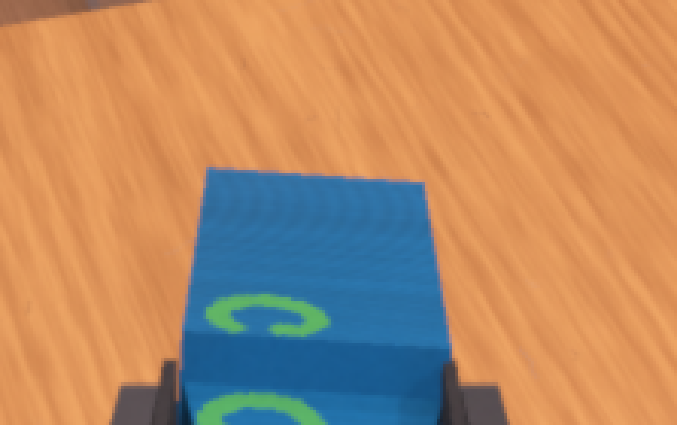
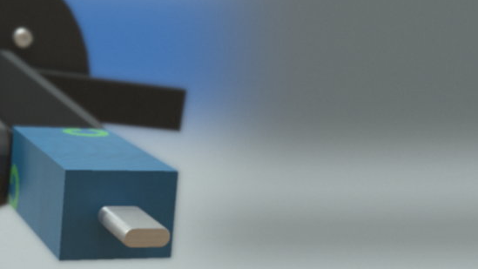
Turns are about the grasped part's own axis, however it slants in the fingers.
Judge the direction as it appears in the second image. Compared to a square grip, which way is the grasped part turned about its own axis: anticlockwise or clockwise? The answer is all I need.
anticlockwise
